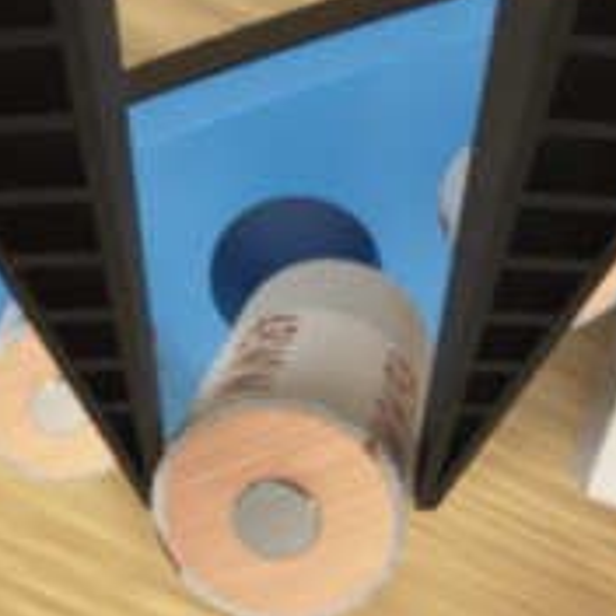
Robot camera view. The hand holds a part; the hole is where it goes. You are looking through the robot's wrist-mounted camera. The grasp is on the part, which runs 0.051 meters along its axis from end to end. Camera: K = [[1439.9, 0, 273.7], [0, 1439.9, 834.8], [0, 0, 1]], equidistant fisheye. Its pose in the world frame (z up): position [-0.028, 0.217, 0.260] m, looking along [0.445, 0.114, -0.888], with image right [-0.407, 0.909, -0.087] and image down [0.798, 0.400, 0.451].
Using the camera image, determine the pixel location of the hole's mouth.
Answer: (295, 276)
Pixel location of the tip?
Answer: (333, 353)
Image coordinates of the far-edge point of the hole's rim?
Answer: (302, 355)
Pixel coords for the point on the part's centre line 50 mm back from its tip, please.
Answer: (277, 517)
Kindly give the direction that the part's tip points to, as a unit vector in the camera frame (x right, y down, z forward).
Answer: [0.15, -0.62, 0.77]
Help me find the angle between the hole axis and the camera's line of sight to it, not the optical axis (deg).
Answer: 19 degrees
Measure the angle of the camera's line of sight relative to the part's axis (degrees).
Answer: 20 degrees
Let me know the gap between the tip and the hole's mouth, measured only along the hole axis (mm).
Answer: 34 mm
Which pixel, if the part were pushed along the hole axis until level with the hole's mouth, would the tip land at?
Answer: (324, 268)
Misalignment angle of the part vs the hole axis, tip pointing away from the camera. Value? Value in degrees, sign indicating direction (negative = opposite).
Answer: 3
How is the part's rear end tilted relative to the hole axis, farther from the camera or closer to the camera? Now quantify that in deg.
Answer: Closer, 3 degrees
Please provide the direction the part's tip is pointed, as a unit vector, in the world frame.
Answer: [-0.21, -0.03, -0.98]
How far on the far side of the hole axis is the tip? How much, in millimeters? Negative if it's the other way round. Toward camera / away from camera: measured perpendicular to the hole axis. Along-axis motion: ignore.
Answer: -1
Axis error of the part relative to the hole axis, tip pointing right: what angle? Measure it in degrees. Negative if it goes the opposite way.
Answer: 8
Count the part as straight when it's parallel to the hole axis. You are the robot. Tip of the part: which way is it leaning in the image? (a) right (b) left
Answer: a
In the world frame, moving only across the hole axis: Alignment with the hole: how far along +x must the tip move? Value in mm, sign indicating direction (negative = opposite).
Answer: 3
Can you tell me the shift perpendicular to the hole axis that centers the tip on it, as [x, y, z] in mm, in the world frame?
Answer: [2.9, -3.4, 0.1]
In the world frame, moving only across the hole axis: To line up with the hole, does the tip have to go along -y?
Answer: Yes
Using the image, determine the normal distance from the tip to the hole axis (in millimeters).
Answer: 4 mm
